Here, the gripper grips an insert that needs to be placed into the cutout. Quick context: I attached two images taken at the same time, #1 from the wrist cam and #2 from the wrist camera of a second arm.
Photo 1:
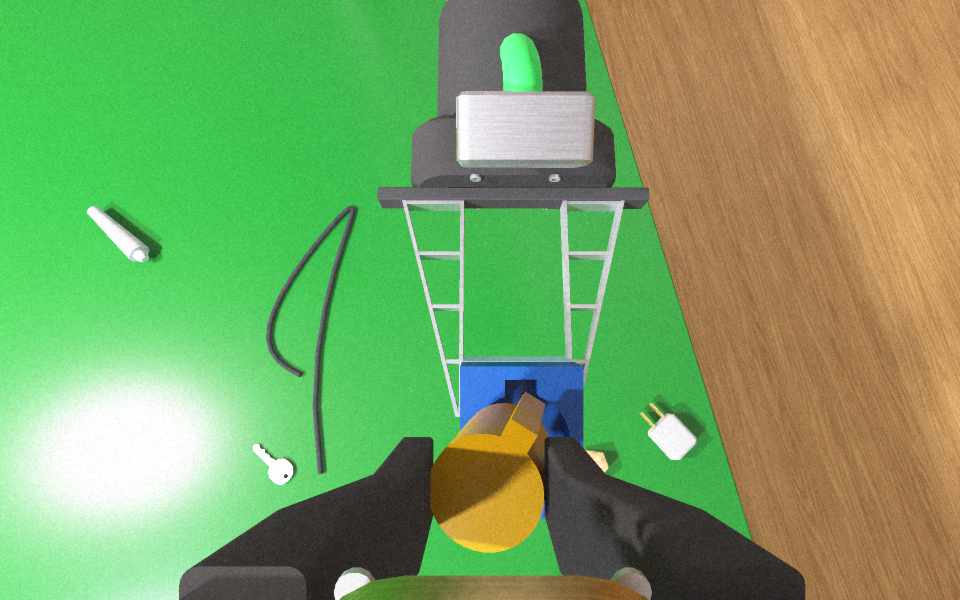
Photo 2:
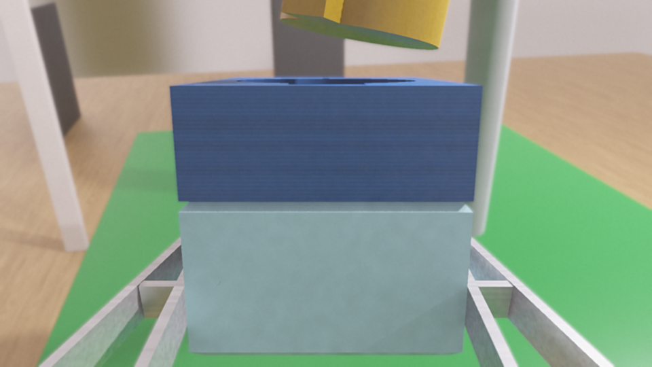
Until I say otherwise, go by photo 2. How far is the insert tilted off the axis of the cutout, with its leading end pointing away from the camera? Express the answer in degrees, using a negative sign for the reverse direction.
-1

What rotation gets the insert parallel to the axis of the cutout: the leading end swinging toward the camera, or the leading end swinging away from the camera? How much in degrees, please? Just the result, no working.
away, 1°

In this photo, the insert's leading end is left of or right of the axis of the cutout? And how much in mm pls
right, 6.4 mm

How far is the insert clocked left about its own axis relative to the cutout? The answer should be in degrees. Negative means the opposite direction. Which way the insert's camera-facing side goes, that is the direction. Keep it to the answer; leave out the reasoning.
31

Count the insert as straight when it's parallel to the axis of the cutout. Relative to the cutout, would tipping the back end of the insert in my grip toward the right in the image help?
No

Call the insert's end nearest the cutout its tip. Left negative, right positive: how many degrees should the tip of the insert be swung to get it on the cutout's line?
10°
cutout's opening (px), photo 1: (521, 442)
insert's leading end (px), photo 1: (505, 448)
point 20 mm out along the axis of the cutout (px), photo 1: (527, 458)
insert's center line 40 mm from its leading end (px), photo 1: (486, 489)
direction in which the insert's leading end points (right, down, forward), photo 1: [0.16, 0.01, 0.99]
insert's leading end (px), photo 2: (359, 35)
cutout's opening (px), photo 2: (325, 80)
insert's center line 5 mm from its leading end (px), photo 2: (364, 8)
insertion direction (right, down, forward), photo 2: [0.00, 0.97, 0.24]
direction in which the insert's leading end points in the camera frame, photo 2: [-0.17, 0.96, 0.22]
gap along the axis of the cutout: 8.5 mm
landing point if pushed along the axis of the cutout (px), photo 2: (358, 80)
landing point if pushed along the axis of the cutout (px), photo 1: (504, 441)
